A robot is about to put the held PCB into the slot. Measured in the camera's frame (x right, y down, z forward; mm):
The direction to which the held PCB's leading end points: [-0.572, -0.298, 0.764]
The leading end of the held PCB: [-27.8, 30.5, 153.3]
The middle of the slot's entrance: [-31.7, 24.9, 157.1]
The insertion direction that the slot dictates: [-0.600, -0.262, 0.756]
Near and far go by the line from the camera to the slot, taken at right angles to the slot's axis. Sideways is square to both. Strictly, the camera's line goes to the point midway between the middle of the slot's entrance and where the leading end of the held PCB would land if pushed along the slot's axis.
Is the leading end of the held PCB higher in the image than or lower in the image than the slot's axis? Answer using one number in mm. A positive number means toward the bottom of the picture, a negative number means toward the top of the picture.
3
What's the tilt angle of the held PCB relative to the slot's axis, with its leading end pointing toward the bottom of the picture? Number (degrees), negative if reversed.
-2.7
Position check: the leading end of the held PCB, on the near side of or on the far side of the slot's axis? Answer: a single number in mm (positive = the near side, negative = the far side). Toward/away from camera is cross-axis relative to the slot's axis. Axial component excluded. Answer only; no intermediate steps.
-3
